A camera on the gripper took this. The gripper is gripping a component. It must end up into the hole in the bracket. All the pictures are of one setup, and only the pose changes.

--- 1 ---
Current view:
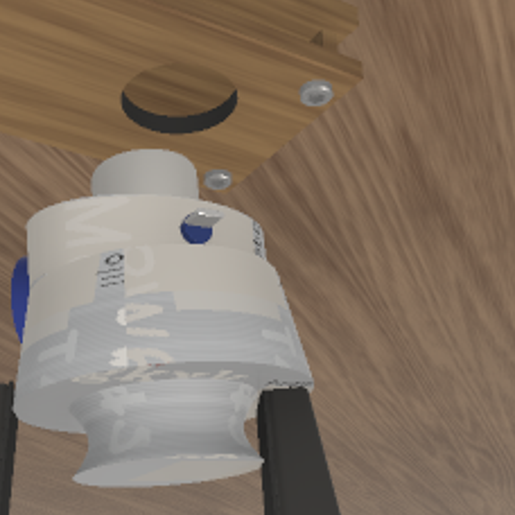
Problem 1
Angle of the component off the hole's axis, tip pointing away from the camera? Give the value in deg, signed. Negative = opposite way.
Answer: -3.3

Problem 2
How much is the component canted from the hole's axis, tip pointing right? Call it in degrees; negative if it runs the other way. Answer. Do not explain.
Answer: -4.7

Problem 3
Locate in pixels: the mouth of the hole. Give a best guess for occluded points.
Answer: (179, 100)

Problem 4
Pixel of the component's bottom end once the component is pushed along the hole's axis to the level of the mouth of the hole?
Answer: (143, 101)

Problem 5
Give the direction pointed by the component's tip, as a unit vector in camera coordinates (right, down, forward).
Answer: [-0.08, -0.97, 0.25]

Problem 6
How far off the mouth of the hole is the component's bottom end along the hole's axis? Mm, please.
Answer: 14.2 mm

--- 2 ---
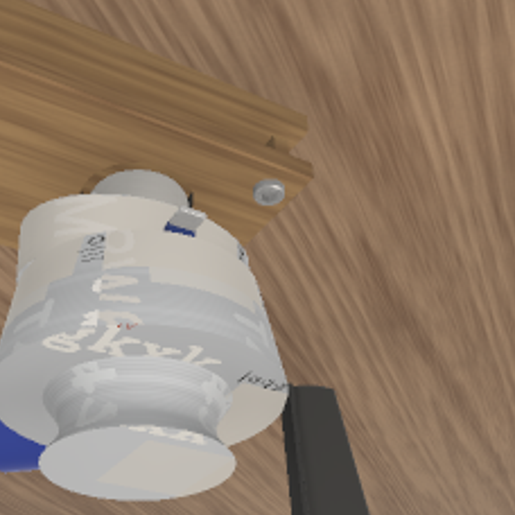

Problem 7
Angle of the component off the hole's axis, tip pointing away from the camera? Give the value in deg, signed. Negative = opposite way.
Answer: 0.0

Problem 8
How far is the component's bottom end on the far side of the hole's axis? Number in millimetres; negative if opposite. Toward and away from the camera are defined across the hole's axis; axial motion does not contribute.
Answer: -0.1

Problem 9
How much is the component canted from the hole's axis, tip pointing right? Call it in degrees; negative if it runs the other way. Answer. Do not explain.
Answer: -0.3

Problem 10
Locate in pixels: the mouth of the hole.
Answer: (136, 201)

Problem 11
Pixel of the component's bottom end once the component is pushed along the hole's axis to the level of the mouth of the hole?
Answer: (138, 200)

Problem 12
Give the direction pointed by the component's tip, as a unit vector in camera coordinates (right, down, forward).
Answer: [0.00, -0.89, 0.46]

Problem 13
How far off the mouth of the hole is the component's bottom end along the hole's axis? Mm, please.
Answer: 0.2 mm

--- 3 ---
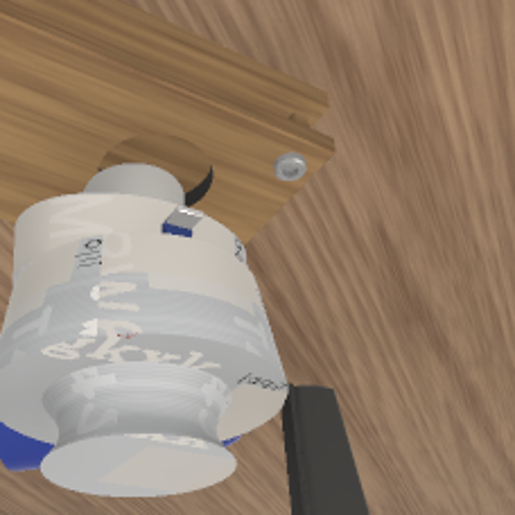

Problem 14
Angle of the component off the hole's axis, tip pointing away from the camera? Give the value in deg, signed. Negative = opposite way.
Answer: -5.6

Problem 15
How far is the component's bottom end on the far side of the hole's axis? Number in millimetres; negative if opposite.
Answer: 1.5

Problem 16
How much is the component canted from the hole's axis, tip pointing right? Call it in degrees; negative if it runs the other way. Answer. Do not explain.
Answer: -1.6

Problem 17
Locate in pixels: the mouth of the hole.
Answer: (155, 176)

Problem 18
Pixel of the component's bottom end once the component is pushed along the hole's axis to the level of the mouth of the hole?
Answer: (133, 182)

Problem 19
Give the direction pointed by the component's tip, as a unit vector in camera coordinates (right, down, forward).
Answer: [-0.02, -0.91, 0.41]

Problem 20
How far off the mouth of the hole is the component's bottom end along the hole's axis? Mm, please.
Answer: 2.6 mm

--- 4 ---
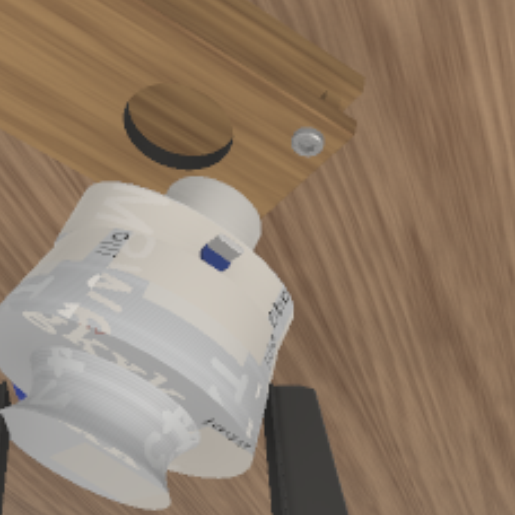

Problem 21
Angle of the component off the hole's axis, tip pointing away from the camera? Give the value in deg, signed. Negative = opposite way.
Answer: -7.3

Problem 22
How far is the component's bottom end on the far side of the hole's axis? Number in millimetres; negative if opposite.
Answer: 1.5

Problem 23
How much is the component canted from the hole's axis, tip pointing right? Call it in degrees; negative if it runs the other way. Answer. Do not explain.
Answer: 10.3

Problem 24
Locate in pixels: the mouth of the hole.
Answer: (177, 129)

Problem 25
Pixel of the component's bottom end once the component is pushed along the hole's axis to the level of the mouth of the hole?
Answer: (231, 152)

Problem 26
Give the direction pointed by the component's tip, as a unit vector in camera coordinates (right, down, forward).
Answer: [0.43, -0.83, 0.36]

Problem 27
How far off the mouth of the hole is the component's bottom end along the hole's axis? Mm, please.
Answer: 14.0 mm

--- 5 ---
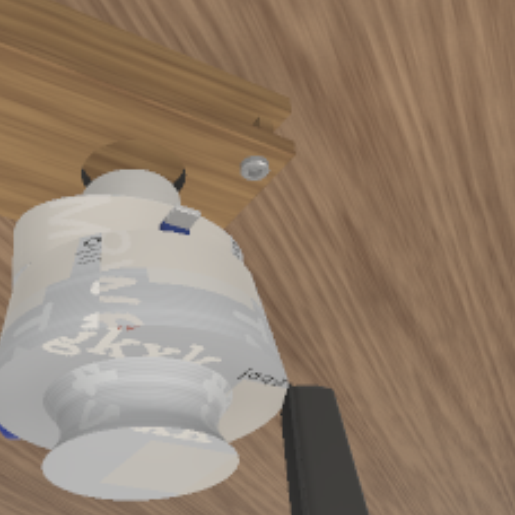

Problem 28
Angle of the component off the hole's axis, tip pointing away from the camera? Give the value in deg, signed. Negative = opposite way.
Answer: -0.1

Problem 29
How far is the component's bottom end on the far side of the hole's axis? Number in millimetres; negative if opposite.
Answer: -9.4

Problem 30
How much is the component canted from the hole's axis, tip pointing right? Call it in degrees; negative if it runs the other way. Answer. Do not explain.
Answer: -2.5

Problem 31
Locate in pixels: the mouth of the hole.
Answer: (133, 176)

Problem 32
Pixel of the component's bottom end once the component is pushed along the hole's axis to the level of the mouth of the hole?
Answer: (130, 142)

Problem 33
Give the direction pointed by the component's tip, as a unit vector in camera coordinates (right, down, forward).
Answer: [-0.04, -0.89, 0.45]

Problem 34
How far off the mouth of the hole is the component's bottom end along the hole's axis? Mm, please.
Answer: 13.4 mm

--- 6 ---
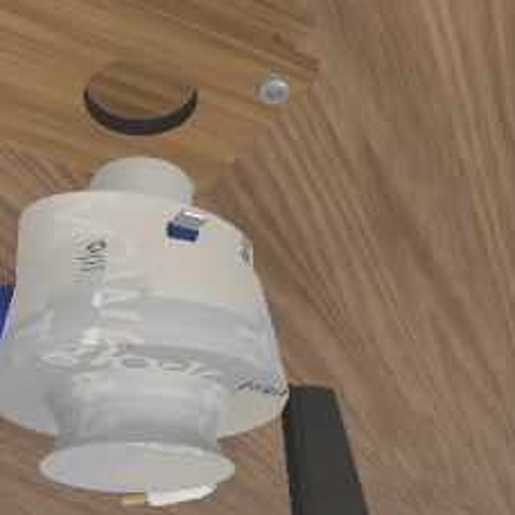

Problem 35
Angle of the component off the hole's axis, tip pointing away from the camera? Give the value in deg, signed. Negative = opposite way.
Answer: -2.9

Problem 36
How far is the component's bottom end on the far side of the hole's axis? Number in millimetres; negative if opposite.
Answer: 2.9

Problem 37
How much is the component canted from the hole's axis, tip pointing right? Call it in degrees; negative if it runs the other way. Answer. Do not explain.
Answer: 0.3

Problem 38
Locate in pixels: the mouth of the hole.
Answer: (140, 98)

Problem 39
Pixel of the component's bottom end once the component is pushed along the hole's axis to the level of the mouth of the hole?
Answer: (141, 110)

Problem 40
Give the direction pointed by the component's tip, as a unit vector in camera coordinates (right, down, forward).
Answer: [0.01, -0.94, 0.35]

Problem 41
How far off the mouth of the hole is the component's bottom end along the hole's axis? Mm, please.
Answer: 16.2 mm

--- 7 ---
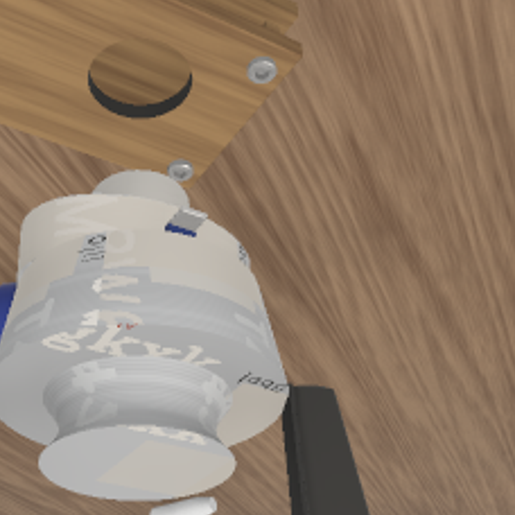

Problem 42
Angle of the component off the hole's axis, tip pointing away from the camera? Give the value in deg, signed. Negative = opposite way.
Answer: 0.0

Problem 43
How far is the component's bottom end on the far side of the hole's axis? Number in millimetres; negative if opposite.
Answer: 0.0

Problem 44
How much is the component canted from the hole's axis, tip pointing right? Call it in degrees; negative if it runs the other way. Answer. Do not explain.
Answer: 0.0

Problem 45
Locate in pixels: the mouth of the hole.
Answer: (140, 80)

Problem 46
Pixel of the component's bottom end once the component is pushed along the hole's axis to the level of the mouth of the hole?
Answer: (140, 80)

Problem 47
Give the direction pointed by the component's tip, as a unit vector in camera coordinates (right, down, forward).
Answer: [0.00, -0.89, 0.46]

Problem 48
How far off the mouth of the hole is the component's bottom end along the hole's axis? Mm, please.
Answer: 29.2 mm

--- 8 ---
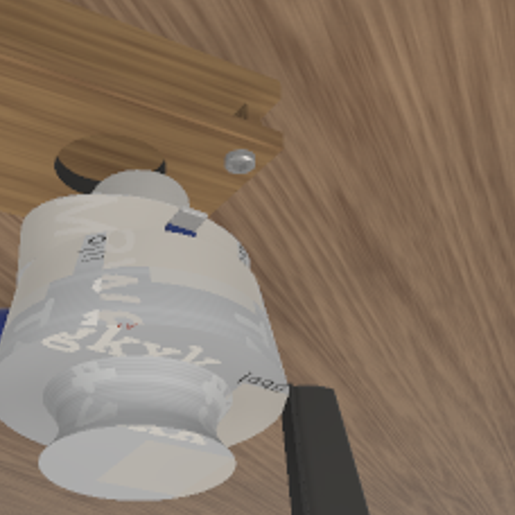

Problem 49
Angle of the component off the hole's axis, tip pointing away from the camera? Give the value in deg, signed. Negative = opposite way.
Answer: 7.3

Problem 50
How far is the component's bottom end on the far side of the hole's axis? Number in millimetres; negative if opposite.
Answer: -0.5

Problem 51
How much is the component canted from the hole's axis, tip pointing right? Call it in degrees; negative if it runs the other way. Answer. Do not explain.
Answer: -0.1

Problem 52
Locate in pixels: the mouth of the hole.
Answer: (110, 168)

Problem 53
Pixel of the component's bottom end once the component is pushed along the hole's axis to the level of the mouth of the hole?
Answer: (139, 167)

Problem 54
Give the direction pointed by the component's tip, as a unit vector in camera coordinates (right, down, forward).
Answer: [0.00, -0.89, 0.46]

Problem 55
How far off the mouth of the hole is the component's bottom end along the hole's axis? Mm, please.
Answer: 7.1 mm
